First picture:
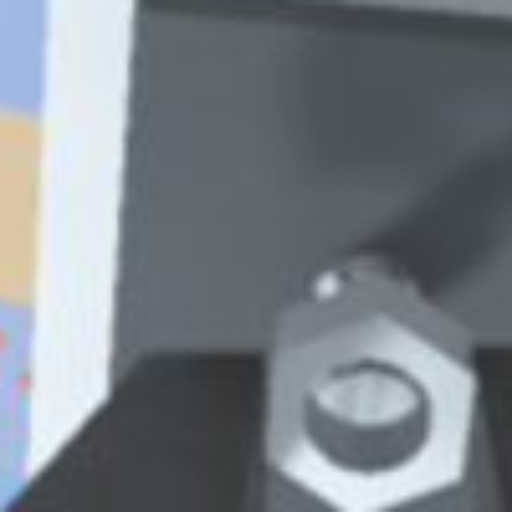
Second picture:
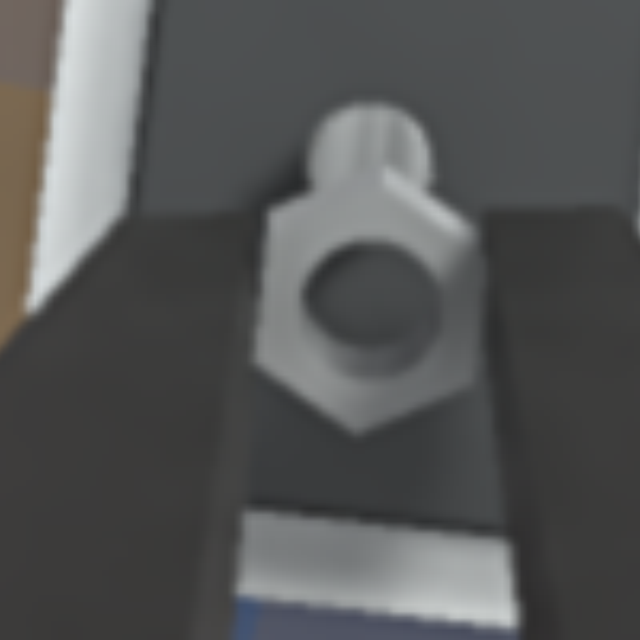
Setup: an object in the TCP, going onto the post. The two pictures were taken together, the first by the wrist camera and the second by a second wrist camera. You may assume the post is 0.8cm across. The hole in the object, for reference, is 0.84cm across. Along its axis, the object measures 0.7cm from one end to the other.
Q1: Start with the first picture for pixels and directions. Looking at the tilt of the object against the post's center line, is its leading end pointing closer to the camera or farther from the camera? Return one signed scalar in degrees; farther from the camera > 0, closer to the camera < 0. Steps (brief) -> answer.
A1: If it were straight, the object would be seen about 39° from end-on
It's seen about 27° from end-on
Its back end leans 39 - 27 = 12° closer to the camera, so its leading end points farther from the camera
Answer: 12
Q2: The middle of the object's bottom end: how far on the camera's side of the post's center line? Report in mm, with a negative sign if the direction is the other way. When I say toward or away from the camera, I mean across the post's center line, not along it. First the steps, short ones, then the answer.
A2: Leading end at (369, 369), post at (367, 412)
Gap along the axis ≈ 3.7 mm
Pushed straight on, it lands at (368, 335)
Its miss has a component of 77.0 px closer to the camera
Scale that way ≈ 11.2 px/mm
Offset = 77.0 / 11.2 = 6.9 mm
Answer: 6.9
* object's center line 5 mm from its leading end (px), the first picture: (368, 404)
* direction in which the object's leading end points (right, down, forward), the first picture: [0.01, -0.35, 0.94]
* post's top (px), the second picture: (369, 167)
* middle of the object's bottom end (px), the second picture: (368, 280)
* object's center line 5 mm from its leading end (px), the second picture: (370, 302)
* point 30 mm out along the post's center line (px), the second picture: (369, 164)
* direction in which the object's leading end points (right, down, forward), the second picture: [-0.02, -0.11, 0.99]
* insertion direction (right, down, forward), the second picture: [0.00, 0.10, 1.00]
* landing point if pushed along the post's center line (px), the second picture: (368, 278)
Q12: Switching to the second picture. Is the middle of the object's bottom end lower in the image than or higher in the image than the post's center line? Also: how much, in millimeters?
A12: lower, 6.9 mm
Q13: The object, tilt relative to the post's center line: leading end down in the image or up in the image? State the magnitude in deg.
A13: up, 12 degrees
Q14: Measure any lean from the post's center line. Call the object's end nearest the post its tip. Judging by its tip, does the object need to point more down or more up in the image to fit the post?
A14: down
